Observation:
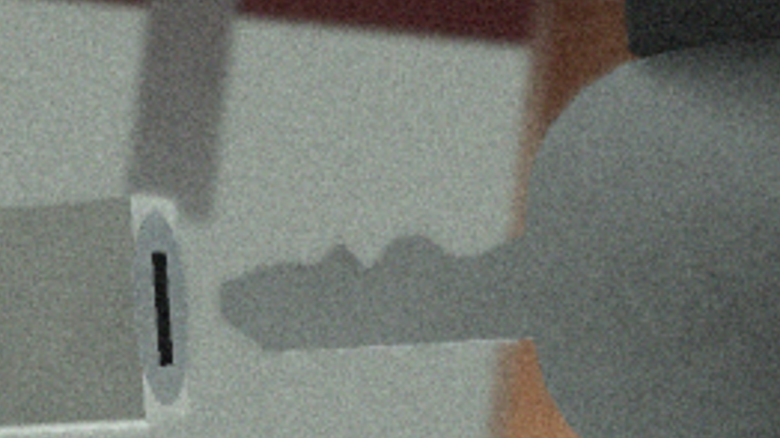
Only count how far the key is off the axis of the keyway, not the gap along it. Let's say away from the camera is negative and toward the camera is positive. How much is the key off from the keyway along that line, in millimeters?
+4 mm
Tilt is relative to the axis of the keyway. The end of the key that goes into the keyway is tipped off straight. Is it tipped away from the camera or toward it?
away
